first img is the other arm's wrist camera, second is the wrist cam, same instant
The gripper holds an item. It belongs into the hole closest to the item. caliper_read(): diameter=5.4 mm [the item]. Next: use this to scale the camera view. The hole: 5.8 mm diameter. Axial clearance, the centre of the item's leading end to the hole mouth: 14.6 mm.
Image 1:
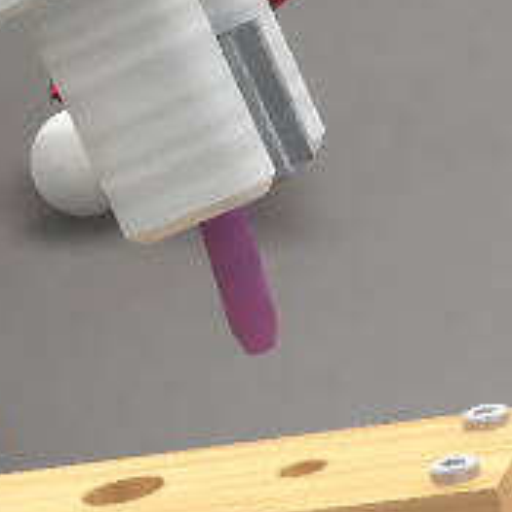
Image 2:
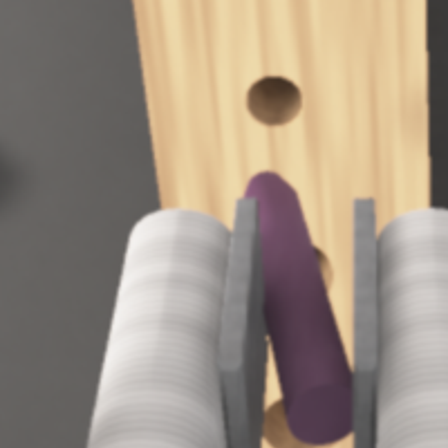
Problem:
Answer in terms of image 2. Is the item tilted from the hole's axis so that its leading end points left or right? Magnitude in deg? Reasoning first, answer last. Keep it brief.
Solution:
Leading end at (265, 187)
30 mm back along its center line: (318, 391)
If it were straight, that would be at (236, 397)
The difference has a component of 80.3 px right
At about 13.99 px/mm, that's 80.3 / 13.99 = 5.7 mm
Its tail end leans asin(5.7 / 30) = 11° that way, so its leading end points left
Final answer: Left, 11°

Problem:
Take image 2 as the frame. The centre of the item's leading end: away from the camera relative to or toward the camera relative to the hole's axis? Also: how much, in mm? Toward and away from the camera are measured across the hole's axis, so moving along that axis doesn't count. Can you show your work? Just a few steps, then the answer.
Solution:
Image 2: leading end at (265, 187), hole at (274, 101)
Image 1: leading end at (260, 347), hole at (302, 468)
Let g be the gap along the axis, d the offset away from image 2's camera, and s the offset to the right in image 2
s ≈ 0.3 mm
In image 2 it looks 8.1 mm out along the axis: 0.44 g + 0.9 d = 8.1
In image 1 it looks 14.2 mm out along the axis: 0.96 g + 0.13 d - 0.24 s = 14.2
Solving: g = 14.6 mm, d = 1.9 mm
Final answer: Away, 1.9 mm

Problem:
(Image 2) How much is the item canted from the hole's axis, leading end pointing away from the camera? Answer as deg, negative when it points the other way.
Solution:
2
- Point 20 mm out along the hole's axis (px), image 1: (265, 298)
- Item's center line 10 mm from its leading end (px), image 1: (236, 267)
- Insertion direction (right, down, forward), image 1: [0.22, 0.92, 0.32]
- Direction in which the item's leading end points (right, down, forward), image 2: [-0.19, -0.43, 0.88]
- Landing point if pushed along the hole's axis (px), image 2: (275, 117)
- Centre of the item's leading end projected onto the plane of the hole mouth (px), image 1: (287, 469)

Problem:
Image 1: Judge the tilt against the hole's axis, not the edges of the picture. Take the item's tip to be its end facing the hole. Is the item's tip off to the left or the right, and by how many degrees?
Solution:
The right, 4°

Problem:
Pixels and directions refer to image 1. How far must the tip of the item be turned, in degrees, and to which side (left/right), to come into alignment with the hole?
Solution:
4 degrees, left

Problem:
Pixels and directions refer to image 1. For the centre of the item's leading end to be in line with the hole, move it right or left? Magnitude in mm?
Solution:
Right, 1.7 mm

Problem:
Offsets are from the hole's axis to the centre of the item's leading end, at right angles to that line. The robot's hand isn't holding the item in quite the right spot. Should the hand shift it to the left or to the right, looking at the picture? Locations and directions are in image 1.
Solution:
It should shift it to the right.
